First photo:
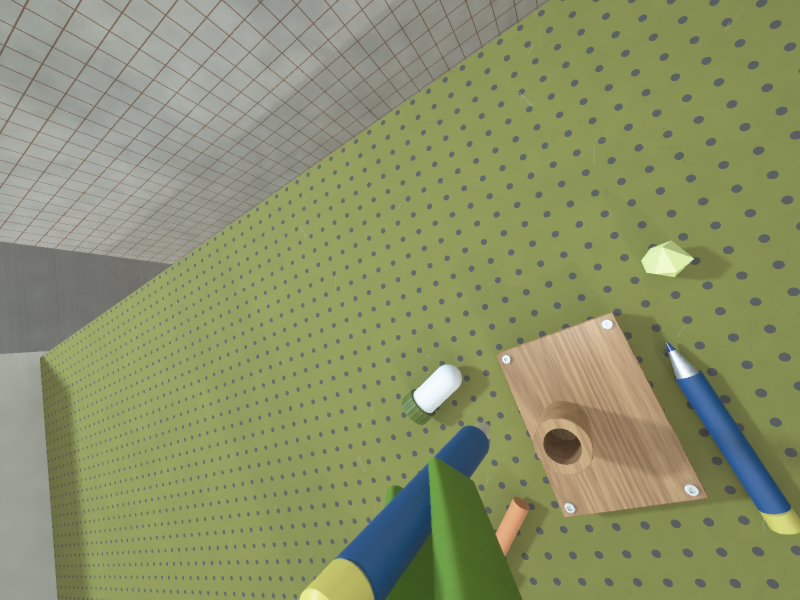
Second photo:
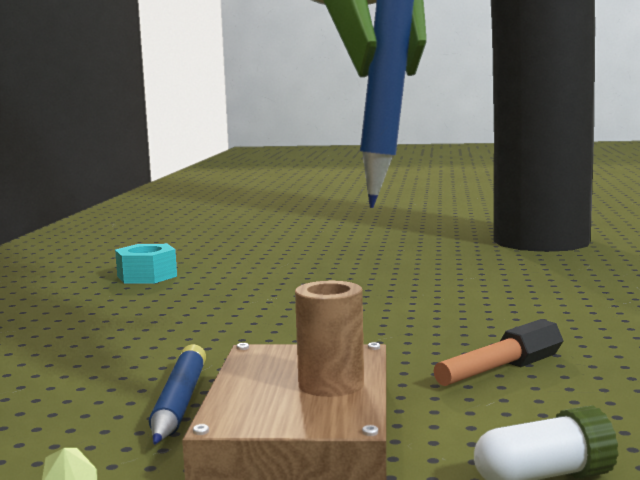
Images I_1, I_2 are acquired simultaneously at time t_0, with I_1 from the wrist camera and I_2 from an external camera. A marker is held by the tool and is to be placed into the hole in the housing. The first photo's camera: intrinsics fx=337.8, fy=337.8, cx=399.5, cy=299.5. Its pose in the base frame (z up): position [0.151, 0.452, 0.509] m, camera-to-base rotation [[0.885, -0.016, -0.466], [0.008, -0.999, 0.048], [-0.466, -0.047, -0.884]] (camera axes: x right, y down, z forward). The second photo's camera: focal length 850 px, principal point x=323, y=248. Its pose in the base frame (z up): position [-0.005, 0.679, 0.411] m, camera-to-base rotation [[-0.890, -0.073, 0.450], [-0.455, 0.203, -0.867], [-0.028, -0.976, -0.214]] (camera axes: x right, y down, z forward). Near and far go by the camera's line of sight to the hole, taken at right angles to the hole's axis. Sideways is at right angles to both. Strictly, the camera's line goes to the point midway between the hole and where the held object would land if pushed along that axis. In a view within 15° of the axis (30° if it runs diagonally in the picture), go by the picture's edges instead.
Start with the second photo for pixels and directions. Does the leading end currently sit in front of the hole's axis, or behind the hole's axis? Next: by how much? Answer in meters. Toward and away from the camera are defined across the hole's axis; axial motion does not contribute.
In front, 0.0273 m
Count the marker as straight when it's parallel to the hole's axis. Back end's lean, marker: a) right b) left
a
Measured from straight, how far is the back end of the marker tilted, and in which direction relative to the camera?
4°, away from the camera
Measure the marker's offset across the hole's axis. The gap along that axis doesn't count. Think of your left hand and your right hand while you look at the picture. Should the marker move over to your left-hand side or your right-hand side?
It should move over to the left-hand side.
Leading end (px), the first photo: x=489, y=422
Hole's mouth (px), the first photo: x=562, y=446
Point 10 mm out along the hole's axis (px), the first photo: x=561, y=453
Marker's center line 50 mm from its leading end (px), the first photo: x=437, y=484
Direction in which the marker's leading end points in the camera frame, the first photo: [0.54, -0.08, 0.84]
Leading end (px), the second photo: x=371, y=207
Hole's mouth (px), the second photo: x=328, y=288
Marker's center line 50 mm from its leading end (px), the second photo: x=387, y=64
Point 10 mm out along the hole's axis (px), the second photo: x=327, y=264
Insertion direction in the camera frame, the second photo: [0.03, 0.98, 0.21]
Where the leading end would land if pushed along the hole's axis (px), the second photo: x=373, y=307
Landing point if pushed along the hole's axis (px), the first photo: x=505, y=403
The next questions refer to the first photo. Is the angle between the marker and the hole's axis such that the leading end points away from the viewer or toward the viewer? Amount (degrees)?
Toward, 8°
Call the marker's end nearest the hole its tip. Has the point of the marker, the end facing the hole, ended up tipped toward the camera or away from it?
Toward the camera
